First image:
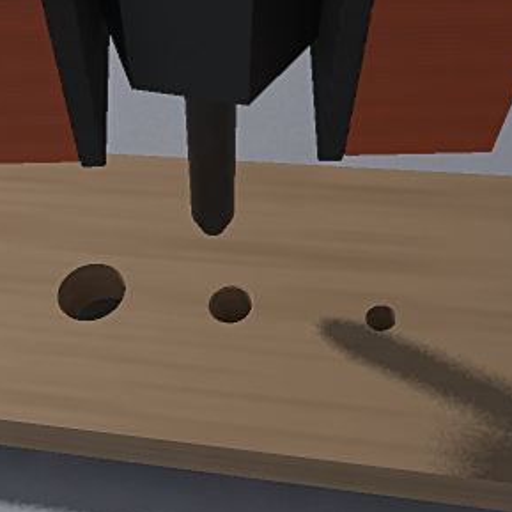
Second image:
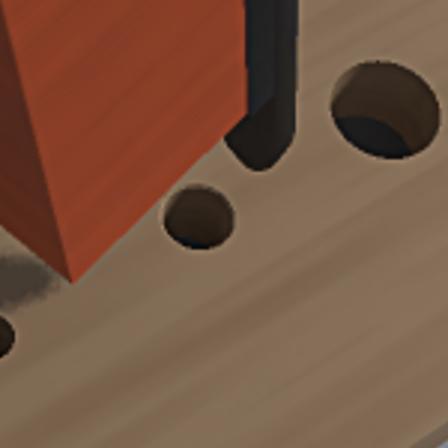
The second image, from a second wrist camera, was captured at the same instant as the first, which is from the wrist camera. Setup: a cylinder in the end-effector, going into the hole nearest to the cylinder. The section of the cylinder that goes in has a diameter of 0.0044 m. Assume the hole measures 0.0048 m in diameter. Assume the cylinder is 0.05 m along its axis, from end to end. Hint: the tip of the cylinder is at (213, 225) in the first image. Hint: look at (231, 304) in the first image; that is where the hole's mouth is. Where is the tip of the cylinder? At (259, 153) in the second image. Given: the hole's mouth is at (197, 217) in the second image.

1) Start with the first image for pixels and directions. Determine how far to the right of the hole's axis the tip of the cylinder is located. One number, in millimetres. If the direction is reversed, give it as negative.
-0.1
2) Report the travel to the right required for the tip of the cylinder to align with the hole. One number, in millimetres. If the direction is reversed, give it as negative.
+0.1
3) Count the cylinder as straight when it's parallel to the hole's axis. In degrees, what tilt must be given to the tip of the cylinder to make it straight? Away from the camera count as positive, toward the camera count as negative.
-9°
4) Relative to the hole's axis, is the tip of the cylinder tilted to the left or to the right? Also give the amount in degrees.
Left, 6°
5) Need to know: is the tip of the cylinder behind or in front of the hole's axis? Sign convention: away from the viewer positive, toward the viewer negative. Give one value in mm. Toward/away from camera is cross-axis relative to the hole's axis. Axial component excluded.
+2.7
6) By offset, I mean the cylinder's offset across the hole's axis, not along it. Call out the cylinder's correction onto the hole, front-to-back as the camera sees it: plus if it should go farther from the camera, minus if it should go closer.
-2.7 mm
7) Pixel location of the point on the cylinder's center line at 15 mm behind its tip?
(211, 135)
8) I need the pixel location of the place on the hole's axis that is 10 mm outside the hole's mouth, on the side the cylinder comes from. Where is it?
(219, 250)
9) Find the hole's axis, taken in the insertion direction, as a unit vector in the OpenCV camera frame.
[0.15, 0.47, 0.87]
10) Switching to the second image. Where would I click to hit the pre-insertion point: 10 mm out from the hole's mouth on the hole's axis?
(219, 137)
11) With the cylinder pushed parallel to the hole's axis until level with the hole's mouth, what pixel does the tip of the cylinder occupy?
(231, 237)
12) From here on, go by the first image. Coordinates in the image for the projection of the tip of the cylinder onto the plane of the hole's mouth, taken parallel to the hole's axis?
(226, 285)
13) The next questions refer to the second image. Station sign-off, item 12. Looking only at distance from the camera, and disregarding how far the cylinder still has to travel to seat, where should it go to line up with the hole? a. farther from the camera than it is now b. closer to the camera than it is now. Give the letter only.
a
